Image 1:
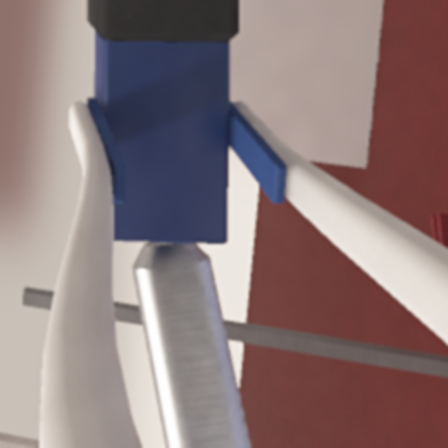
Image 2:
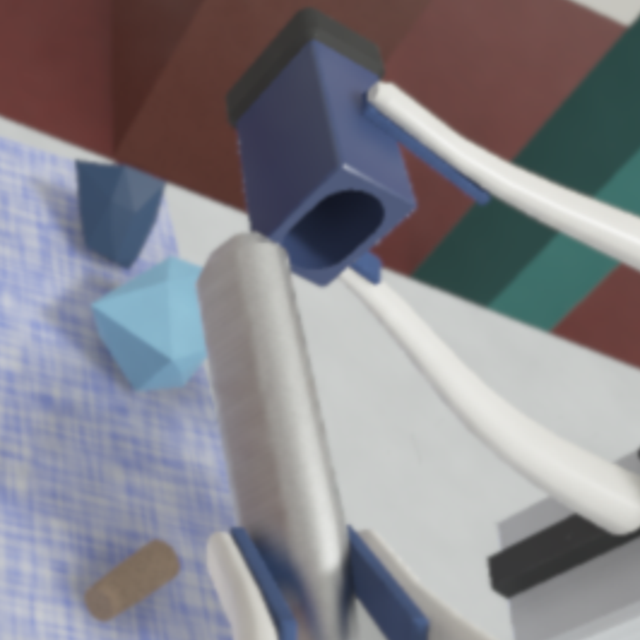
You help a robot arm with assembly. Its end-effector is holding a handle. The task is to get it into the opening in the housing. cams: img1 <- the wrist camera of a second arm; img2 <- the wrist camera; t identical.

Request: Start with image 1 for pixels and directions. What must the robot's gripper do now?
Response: Swing the handle's back end 12° to the left and 12° further from the camera, pivoting on its leading end. Move the handle 1.9 mm to the left and 16.8 mm nearer to the camera. Then guide it straight in.

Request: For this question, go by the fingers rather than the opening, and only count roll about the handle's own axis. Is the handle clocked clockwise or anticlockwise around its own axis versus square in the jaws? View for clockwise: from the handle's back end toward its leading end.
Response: Clockwise
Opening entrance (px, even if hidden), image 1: (156, 226)
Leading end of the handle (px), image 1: (166, 241)
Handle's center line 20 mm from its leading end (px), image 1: (187, 346)
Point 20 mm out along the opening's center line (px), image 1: (155, 332)
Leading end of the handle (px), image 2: (236, 248)
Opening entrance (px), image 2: (332, 230)
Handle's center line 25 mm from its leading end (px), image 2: (264, 397)
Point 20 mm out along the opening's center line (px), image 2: (350, 320)
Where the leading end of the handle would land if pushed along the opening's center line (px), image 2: (231, 210)
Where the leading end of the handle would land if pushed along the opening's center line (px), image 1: (167, 198)
